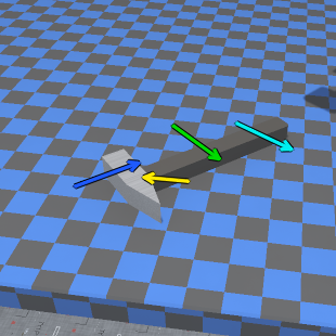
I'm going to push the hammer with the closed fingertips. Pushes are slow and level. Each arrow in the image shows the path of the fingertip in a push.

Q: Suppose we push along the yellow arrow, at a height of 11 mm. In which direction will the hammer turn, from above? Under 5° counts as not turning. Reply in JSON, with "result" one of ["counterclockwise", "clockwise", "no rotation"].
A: {"result": "counterclockwise"}
